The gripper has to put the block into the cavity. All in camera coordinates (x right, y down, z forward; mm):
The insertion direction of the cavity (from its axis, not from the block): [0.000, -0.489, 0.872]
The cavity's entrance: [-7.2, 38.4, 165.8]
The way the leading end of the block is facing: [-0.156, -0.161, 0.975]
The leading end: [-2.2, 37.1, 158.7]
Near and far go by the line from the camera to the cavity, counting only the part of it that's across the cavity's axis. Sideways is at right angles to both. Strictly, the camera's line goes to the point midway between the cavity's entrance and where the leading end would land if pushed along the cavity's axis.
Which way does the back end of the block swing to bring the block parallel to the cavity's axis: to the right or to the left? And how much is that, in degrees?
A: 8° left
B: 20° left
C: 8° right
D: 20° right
A
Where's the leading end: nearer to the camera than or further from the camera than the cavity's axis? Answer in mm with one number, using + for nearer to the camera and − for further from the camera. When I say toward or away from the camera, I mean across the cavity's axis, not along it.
5
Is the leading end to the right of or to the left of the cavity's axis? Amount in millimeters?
right, 5 mm
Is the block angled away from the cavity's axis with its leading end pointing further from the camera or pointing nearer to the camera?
further
